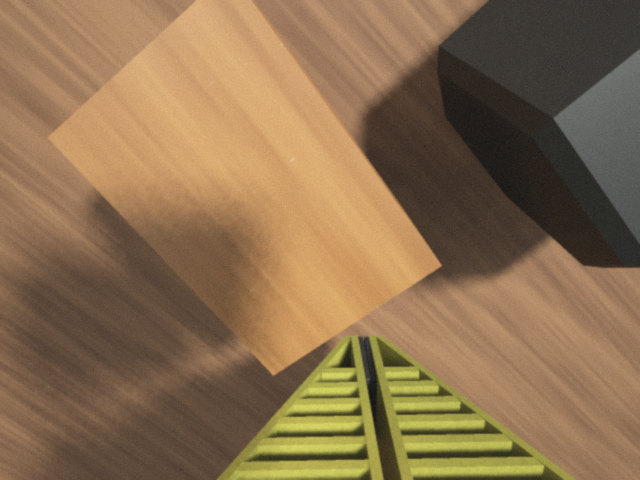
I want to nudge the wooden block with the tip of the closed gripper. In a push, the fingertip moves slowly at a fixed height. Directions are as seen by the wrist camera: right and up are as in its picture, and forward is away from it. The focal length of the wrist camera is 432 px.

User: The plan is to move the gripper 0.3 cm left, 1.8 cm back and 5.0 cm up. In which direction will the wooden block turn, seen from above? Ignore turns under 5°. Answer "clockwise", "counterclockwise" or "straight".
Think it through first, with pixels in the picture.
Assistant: The push goes from (362, 363) to (357, 159).
In the picture, it goes mostly up.
The center of mass is at (269, 177).
The push's line passes right of the center of mass.
Pushing up, right of the center of mass, turns it counterclockwise.
Answer: counterclockwise

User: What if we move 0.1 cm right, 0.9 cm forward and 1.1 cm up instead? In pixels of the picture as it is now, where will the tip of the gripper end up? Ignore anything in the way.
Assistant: (364, 316)

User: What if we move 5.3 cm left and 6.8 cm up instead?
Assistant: (158, 103)

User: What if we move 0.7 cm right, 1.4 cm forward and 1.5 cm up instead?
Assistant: (382, 299)
